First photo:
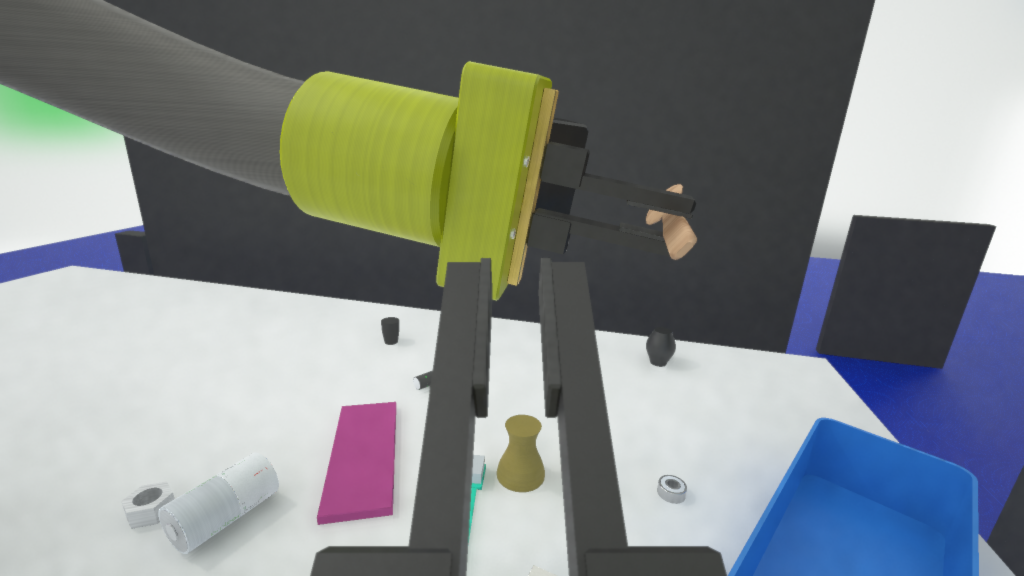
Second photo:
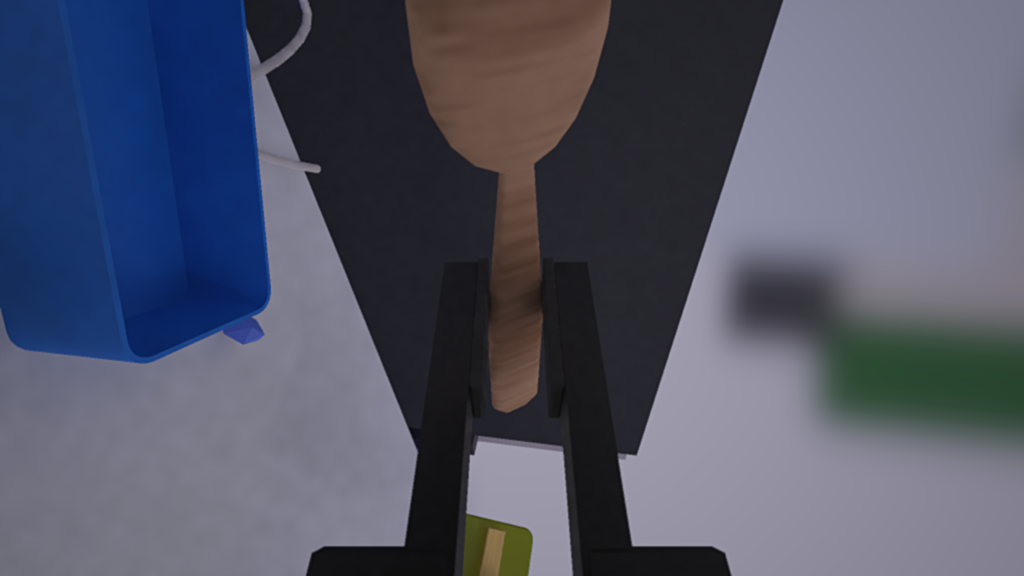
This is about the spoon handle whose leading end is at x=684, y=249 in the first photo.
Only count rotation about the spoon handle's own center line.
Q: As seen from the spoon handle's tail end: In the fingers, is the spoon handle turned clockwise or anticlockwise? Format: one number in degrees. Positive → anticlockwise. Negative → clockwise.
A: 27
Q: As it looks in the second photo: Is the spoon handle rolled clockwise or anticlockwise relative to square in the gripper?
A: anticlockwise
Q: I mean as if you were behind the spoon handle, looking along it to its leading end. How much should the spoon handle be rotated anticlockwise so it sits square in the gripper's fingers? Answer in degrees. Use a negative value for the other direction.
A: -27
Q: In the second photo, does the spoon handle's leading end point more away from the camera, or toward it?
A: away
